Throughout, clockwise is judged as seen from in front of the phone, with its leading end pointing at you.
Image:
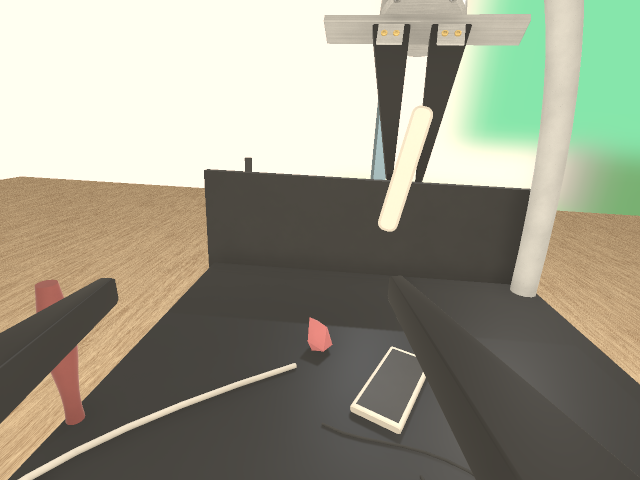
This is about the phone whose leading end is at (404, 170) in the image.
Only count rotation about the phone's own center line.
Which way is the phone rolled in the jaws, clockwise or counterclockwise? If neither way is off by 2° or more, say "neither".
clockwise

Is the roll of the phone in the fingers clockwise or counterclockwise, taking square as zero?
clockwise
